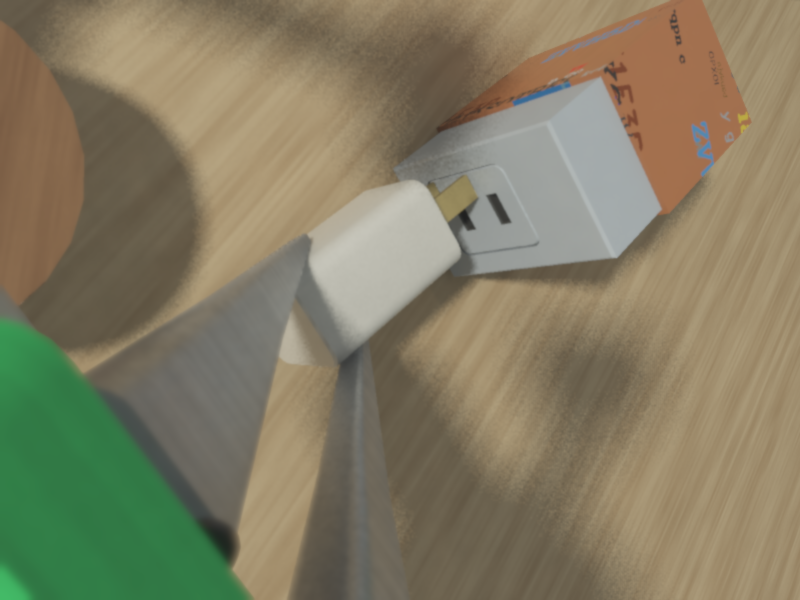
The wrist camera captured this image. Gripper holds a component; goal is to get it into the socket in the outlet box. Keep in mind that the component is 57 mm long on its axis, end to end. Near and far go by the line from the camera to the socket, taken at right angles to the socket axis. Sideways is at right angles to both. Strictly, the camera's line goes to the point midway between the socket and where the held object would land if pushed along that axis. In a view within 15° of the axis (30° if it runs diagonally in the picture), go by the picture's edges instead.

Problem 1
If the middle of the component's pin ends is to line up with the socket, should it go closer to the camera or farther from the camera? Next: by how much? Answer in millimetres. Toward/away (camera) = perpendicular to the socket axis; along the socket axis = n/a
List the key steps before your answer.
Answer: Tip at (454, 189), socket at (480, 212)
Gap along the axis ≈ 0.4 mm
Pushed straight in, it lands at (455, 188)
Its miss has a component of 3.6 px farther from the camera
Scale that way ≈ 2.57 px/mm
Offset = 3.6 / 2.57 = 1.4 mm
Answer: Closer, 1.4 mm

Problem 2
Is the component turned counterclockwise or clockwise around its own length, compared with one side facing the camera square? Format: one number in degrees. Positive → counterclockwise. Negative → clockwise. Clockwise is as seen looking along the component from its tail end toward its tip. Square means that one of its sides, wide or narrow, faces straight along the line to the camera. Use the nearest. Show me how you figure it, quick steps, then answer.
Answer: Across its tip, its midline runs from (448, 177) to (460, 200)
Square to the camera, that would run from (446, 178) to (462, 199)
So it's rolled about 17° clockwise
Answer: -17

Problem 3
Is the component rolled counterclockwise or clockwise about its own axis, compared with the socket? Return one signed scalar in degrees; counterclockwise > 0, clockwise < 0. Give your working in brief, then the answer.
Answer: Across its tip, its midline runs from (448, 177) to (460, 200)
Matched to the socket, that would run from (448, 177) to (460, 200)
So it's rolled about 0°
Answer: 0
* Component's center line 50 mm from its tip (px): (308, 306)
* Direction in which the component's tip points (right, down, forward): [0.66, -0.57, 0.48]
